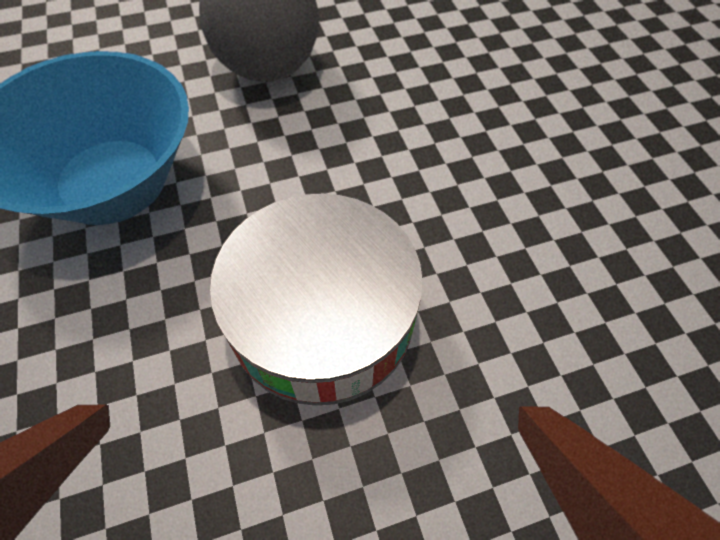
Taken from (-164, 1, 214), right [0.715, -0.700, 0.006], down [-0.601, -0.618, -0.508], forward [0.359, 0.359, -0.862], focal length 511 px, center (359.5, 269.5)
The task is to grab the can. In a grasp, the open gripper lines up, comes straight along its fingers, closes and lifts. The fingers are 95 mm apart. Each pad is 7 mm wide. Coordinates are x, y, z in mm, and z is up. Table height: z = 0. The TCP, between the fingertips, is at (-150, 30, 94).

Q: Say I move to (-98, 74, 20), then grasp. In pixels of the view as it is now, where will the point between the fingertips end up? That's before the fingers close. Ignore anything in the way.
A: (349, 301)

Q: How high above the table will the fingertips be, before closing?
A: 20 mm

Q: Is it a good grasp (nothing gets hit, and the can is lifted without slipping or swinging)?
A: No.

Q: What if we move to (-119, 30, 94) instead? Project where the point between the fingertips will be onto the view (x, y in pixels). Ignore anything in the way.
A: (405, 330)

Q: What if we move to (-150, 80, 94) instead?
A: (190, 282)

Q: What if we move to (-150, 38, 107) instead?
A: (287, 377)

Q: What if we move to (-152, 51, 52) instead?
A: (276, 409)

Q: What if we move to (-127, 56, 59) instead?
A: (322, 340)

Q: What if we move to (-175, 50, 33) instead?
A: (231, 474)

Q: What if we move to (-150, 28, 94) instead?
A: (321, 422)
